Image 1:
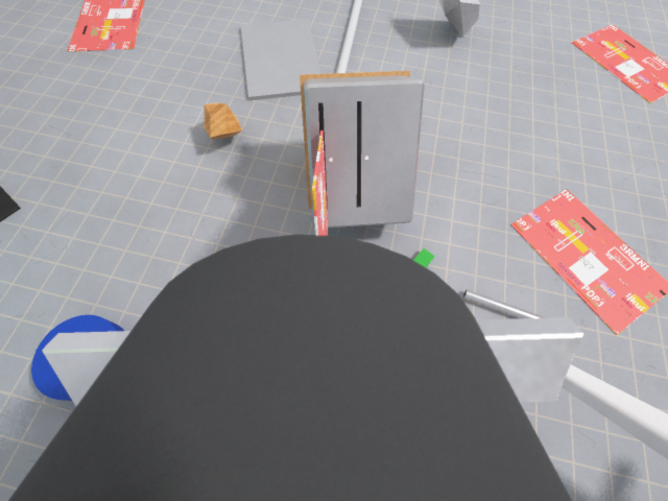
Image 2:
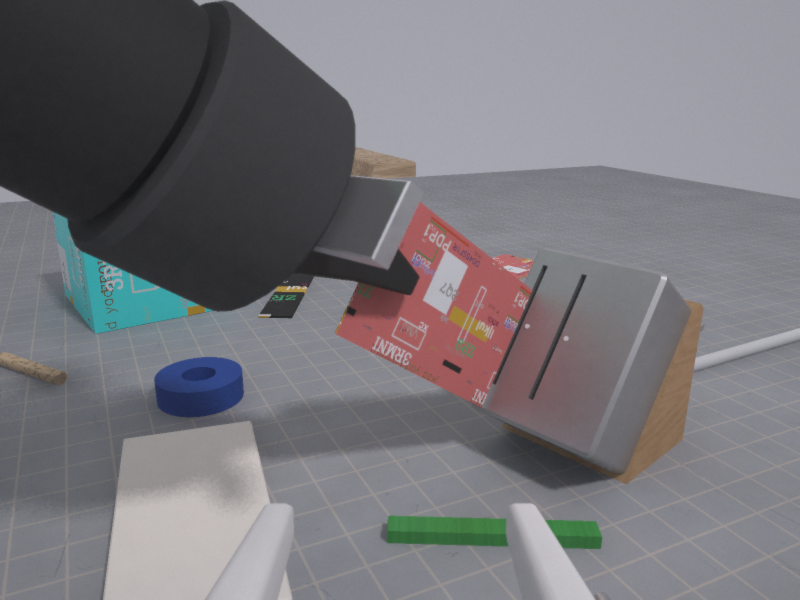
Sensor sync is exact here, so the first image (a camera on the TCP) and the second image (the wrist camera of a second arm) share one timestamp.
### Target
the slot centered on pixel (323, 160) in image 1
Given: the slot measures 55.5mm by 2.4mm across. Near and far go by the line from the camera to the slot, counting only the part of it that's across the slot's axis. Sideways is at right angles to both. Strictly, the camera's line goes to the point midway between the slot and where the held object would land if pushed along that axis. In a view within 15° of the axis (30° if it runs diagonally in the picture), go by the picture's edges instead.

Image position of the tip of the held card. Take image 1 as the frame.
(324,182)
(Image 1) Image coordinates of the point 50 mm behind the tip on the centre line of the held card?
(322,222)
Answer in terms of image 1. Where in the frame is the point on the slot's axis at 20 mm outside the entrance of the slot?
(325,171)
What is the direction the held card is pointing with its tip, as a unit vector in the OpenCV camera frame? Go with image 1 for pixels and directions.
[0.00, -0.49, 0.87]
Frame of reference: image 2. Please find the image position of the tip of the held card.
(506,348)
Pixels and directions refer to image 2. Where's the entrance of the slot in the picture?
(519,323)
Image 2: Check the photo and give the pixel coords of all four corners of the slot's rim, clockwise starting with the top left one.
(543,264), (548,266), (495,384), (490,382)
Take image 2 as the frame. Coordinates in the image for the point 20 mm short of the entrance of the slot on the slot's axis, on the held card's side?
(496,306)
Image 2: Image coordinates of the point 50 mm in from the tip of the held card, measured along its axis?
(434,301)
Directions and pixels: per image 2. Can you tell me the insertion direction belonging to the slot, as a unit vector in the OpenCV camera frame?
[0.59, 0.37, 0.72]
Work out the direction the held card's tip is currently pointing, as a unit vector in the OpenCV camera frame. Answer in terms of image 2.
[0.64, 0.39, 0.66]
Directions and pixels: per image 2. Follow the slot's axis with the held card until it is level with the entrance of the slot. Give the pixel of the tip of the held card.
(508,349)
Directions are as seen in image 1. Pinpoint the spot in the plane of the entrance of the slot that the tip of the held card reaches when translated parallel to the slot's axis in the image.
(324,181)
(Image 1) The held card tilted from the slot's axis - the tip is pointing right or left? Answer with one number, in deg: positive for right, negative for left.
4
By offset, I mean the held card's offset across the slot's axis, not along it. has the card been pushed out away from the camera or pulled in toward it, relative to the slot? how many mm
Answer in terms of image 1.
pushed out away from the camera, 11.7 mm
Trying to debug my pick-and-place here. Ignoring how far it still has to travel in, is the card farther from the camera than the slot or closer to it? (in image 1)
Farther
